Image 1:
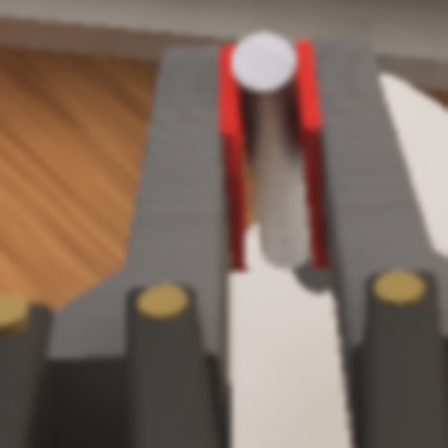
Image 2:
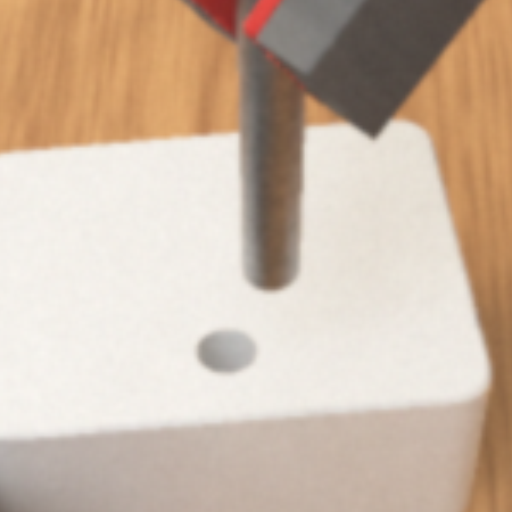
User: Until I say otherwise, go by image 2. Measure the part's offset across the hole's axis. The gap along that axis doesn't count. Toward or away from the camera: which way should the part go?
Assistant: Away from the camera

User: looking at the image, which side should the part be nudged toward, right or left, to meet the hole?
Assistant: left

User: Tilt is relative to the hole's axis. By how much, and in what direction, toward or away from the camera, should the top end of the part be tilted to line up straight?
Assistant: 8° away from the camera

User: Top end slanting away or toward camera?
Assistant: toward
